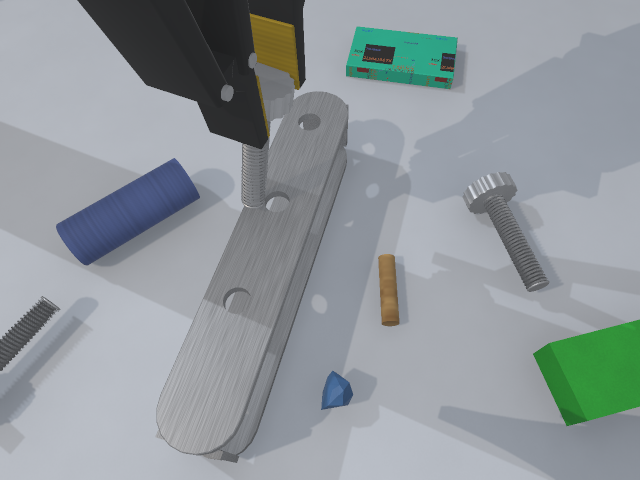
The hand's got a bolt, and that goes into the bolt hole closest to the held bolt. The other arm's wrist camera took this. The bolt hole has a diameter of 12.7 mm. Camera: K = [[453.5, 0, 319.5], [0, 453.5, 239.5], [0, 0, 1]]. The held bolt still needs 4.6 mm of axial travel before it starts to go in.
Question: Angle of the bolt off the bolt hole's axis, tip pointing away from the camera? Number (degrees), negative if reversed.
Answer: -10
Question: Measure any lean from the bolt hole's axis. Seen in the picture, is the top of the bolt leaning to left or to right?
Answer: right
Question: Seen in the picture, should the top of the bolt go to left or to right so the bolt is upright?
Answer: left
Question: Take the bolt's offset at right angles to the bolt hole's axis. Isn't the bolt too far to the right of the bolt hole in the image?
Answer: No
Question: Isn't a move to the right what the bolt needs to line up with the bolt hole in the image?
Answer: Yes
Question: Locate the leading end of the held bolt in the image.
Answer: [253, 200]
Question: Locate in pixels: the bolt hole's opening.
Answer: [277, 201]
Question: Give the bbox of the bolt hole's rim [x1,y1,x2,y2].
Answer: [264, 191, 289, 212]
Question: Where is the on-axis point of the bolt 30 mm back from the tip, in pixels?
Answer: [255, 152]
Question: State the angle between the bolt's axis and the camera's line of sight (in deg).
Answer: 46 degrees
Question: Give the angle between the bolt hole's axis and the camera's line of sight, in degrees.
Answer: 34 degrees
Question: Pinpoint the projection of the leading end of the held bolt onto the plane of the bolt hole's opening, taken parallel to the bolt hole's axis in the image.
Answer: [254, 205]
